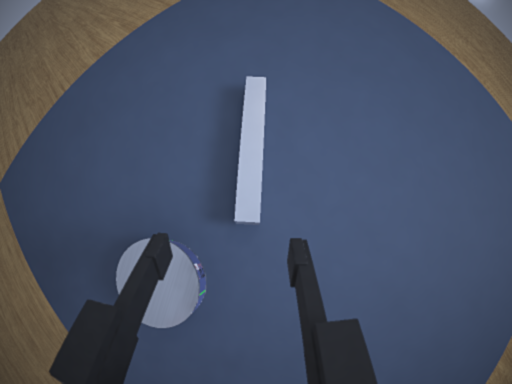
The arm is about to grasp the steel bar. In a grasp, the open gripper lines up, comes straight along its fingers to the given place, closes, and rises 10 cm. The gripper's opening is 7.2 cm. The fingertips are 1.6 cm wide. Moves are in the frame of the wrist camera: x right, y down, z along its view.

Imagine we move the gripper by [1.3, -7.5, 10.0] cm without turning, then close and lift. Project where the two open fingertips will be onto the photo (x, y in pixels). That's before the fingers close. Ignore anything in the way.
[217, 150] and [287, 152]

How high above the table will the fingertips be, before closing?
1.8 cm

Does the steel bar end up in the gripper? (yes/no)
yes

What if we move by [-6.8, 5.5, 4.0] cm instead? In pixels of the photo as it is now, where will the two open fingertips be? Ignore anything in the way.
[122, 289] and [197, 300]

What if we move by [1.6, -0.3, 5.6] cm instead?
[211, 228] and [297, 230]

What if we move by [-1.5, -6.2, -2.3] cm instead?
[131, 139] and [264, 137]

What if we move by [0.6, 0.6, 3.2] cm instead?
[194, 243] and [290, 246]
